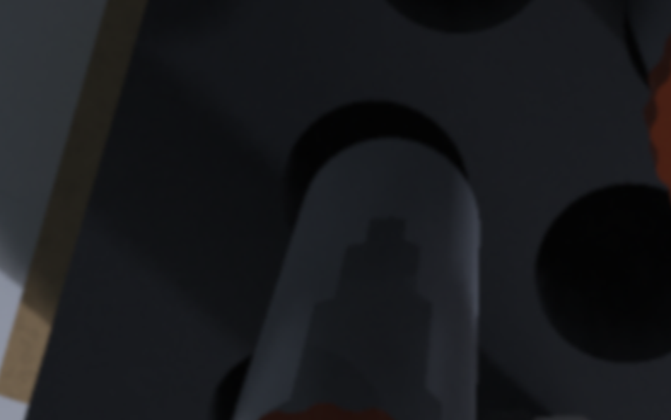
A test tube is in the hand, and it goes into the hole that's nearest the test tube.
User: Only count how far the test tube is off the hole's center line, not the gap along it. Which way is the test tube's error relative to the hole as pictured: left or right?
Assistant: Right
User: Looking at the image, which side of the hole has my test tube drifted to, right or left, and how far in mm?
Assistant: Right, 2.0 mm
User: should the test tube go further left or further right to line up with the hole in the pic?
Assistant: further left
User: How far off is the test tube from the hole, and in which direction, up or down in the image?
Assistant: 1.4 mm up
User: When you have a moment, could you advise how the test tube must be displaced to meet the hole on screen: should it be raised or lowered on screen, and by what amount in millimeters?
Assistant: Lowered, 1.4 mm
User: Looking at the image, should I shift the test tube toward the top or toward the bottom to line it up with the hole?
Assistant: Shift it toward the bottom of the image.
